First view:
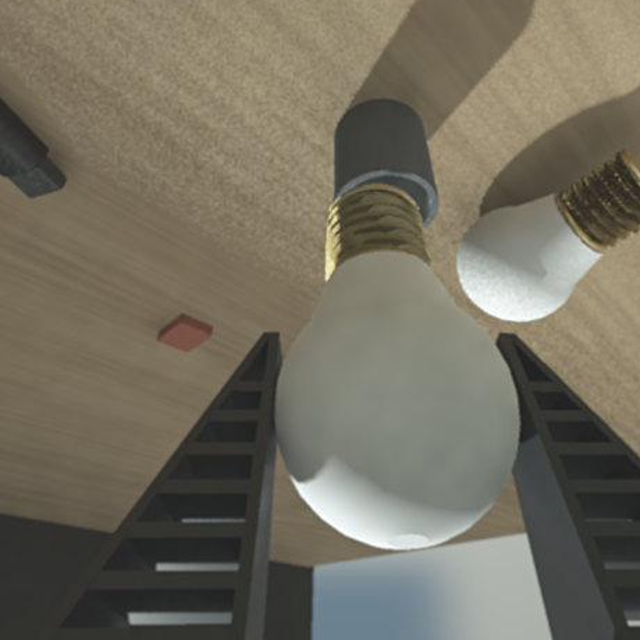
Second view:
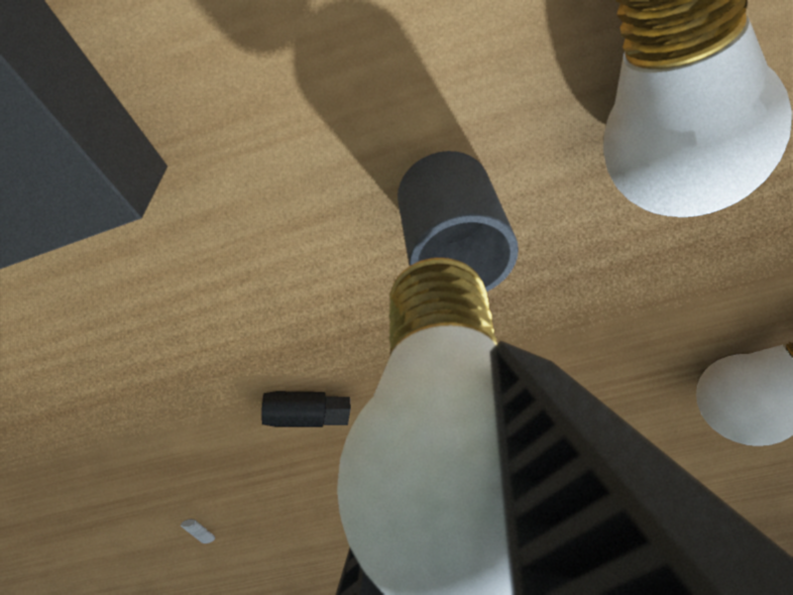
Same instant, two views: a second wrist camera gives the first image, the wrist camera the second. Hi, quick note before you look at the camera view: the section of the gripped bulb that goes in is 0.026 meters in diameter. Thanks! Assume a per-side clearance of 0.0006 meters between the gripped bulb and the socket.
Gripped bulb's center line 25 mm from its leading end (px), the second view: (444, 363)
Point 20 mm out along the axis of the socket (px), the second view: (478, 310)
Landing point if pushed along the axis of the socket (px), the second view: (430, 264)
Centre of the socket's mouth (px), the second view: (464, 261)
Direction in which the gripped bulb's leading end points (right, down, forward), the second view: [-0.01, -0.65, 0.76]
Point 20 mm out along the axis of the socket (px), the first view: (391, 260)
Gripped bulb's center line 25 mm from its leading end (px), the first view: (380, 288)
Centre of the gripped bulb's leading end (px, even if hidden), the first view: (373, 219)

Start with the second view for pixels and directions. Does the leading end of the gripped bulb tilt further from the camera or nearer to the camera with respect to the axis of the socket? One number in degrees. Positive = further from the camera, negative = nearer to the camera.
5

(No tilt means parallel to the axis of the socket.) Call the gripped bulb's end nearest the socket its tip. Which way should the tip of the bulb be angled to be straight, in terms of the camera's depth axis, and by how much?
Toward the camera, 5°
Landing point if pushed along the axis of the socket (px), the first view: (371, 188)
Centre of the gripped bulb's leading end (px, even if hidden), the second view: (436, 293)
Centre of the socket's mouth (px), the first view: (386, 209)
